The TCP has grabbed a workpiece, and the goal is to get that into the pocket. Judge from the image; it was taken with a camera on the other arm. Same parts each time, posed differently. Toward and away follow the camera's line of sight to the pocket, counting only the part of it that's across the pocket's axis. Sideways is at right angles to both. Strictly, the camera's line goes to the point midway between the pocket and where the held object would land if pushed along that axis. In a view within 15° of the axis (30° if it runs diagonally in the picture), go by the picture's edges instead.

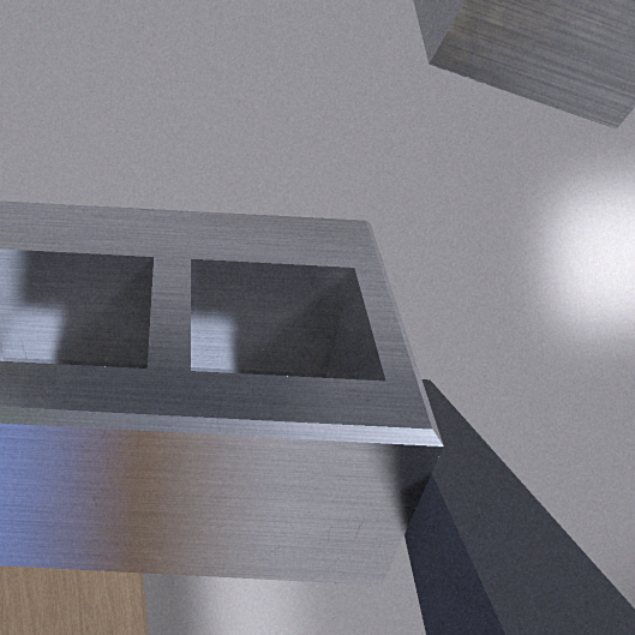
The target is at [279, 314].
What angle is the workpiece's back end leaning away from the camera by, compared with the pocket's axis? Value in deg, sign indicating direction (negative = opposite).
-2

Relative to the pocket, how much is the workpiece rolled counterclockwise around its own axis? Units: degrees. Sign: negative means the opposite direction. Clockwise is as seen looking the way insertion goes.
-4
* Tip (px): [504, 49]
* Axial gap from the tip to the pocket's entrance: 33.0 mm

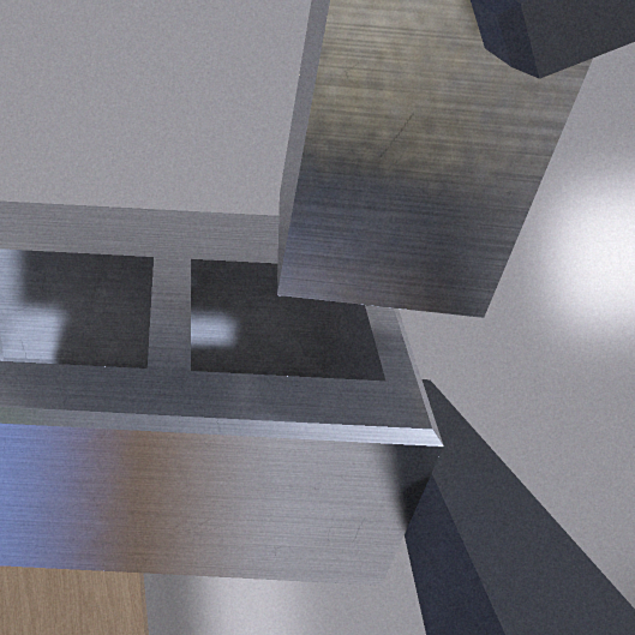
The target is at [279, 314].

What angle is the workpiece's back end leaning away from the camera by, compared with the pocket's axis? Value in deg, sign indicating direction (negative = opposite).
0

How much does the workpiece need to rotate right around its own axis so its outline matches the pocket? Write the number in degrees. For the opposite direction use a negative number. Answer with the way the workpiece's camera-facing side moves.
+6
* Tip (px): [371, 250]
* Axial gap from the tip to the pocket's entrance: 11.2 mm

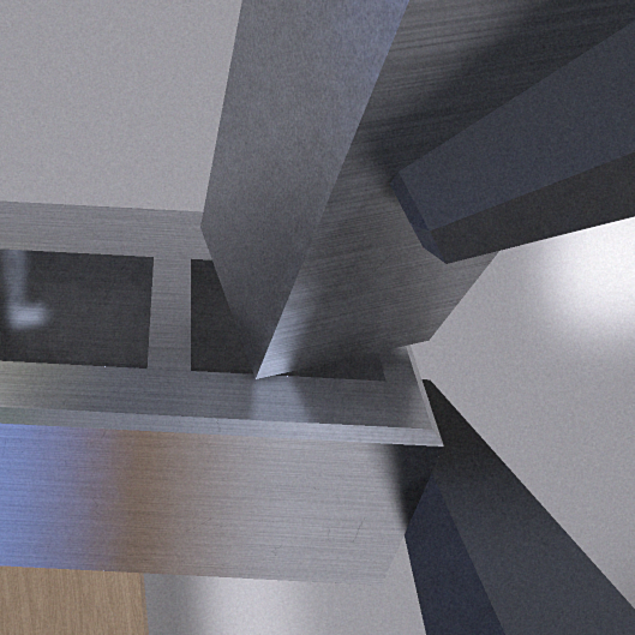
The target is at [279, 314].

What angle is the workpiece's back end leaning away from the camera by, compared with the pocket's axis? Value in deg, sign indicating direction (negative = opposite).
-19

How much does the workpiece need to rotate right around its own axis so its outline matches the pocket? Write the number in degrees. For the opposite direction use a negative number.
-18
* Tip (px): [310, 282]
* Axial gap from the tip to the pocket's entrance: 5.3 mm

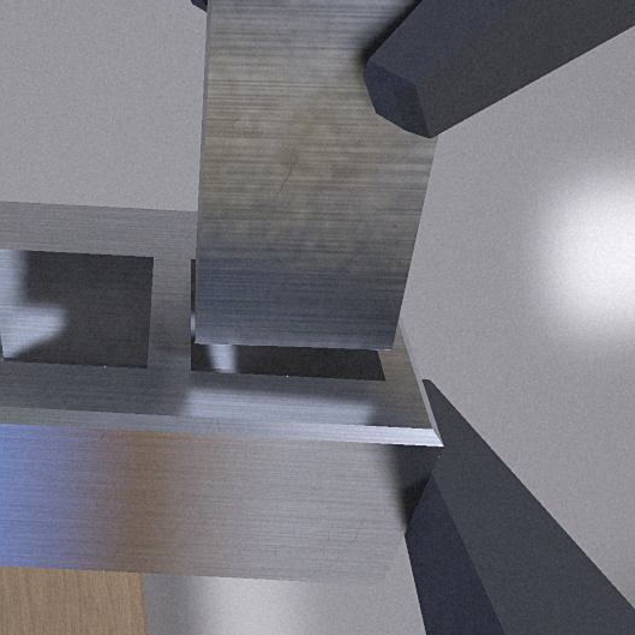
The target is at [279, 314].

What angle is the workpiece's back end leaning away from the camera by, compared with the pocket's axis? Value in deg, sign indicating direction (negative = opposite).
+9

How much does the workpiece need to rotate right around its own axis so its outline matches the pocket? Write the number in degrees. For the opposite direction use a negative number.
+1
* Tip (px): [283, 300]
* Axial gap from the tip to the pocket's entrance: 2.5 mm

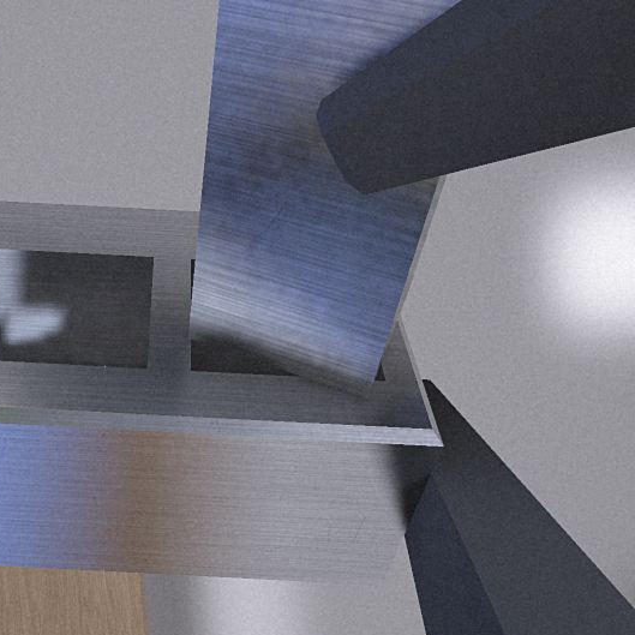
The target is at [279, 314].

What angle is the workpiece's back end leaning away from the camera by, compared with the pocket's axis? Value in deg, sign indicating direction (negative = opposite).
0

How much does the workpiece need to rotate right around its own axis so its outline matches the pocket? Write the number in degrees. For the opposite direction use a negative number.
+24
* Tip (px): [302, 315]
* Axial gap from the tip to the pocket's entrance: 0.2 mm

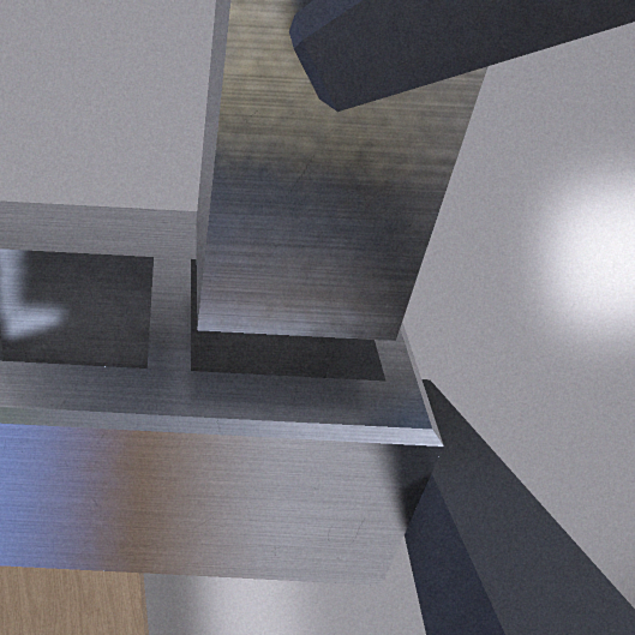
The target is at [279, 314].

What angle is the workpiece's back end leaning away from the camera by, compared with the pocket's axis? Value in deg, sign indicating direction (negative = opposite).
0

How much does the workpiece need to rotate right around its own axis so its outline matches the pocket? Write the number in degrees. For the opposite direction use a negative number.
0
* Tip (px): [286, 277]
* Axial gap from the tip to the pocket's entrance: 6.6 mm

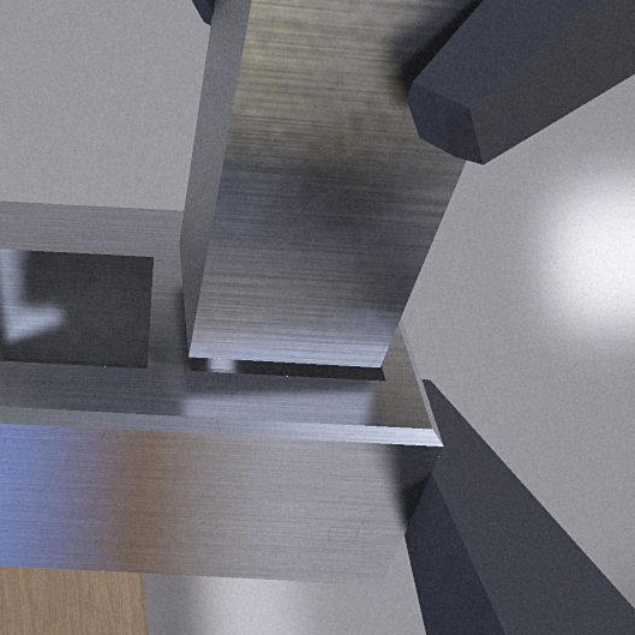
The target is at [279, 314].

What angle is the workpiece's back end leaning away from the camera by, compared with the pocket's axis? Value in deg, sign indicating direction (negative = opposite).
0

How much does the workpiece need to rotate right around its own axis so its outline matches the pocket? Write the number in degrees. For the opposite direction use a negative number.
-3
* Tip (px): [271, 301]
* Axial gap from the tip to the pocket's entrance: 3.0 mm

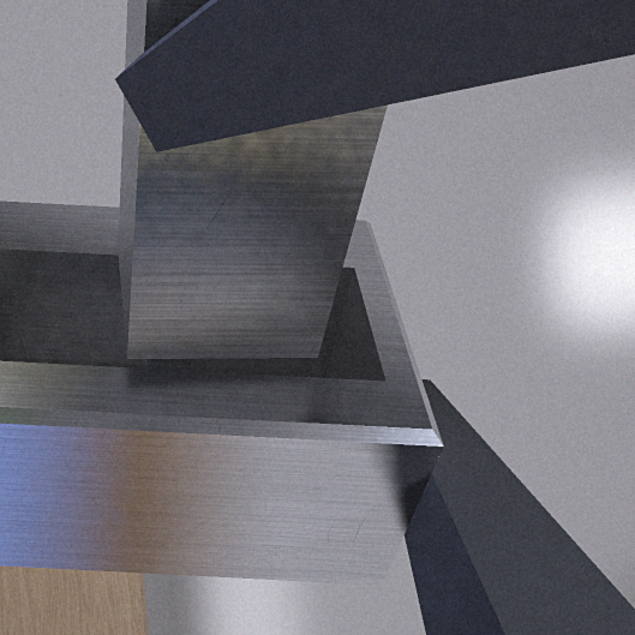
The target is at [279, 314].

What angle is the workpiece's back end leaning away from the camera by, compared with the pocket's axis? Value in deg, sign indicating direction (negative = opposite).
+1

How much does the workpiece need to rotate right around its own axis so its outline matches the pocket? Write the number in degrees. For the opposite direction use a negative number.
-7
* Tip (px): [210, 300]
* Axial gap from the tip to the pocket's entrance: 2.1 mm
